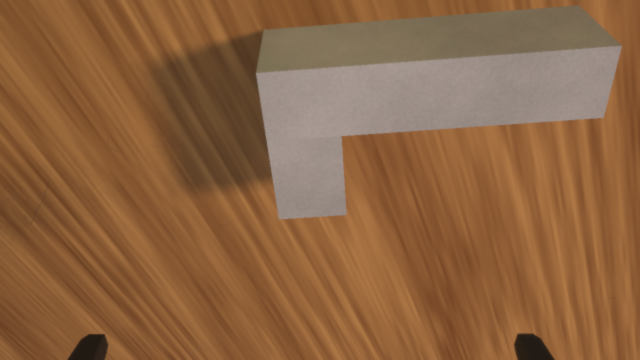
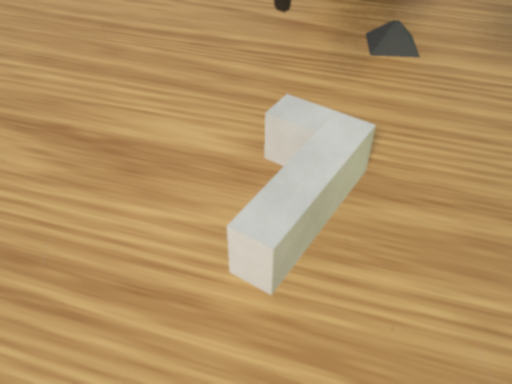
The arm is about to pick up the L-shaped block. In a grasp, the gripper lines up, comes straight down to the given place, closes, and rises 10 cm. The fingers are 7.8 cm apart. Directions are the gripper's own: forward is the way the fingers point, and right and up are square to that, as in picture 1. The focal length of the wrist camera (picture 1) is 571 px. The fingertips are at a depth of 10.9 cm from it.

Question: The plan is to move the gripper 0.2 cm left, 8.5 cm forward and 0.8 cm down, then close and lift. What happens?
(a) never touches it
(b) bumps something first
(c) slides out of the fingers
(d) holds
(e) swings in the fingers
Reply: d
